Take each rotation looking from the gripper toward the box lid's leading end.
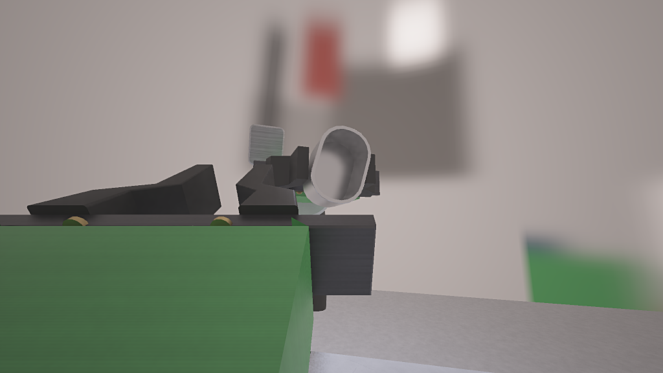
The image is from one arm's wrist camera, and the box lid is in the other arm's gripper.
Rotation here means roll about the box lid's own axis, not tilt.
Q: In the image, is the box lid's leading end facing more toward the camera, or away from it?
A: Toward
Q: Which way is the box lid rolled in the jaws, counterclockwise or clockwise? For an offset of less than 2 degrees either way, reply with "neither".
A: Counterclockwise
